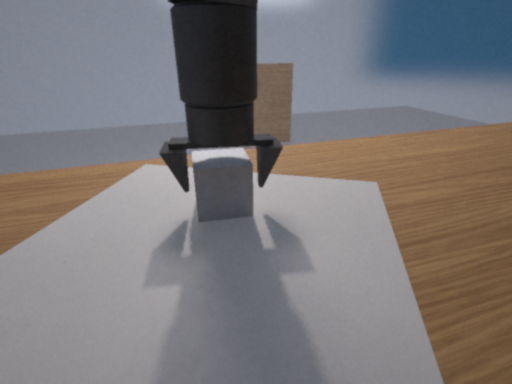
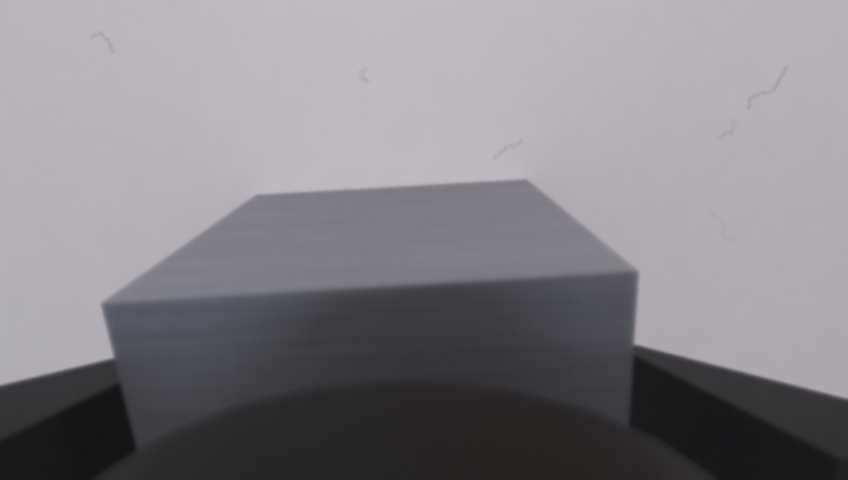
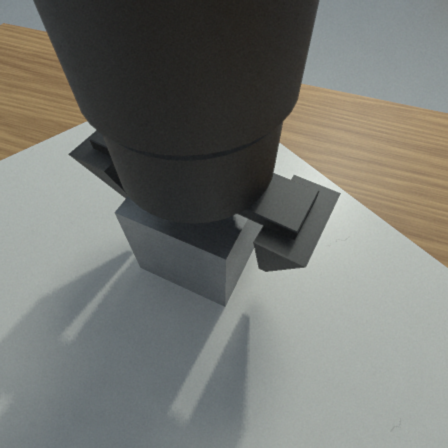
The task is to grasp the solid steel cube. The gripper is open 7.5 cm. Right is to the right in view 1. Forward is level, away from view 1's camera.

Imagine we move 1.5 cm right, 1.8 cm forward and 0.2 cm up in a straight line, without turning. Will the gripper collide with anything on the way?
Yes.
